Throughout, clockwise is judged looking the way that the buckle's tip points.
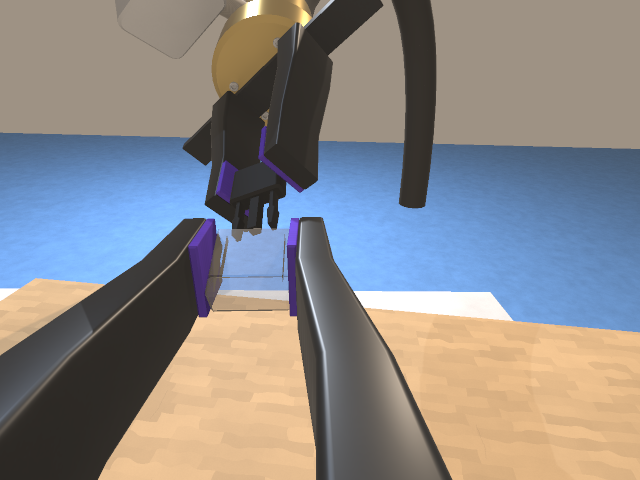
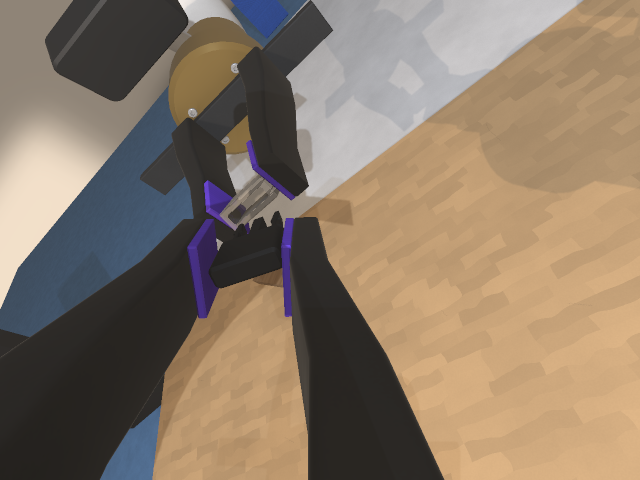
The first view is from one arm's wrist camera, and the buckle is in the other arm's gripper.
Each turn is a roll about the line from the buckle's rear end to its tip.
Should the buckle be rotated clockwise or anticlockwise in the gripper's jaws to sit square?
clockwise

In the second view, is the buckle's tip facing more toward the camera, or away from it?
away

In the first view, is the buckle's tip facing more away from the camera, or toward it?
toward
